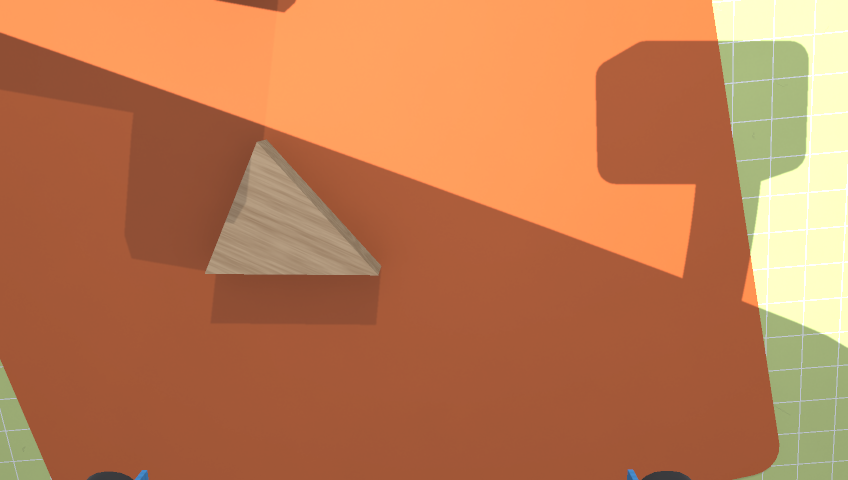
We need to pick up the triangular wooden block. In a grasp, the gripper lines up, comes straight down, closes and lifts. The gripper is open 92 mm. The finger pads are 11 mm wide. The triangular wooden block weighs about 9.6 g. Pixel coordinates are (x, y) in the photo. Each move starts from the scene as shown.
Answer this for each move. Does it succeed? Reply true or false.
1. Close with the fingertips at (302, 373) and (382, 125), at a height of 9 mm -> true
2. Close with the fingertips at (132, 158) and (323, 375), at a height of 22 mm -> false
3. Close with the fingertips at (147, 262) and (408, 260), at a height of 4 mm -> true
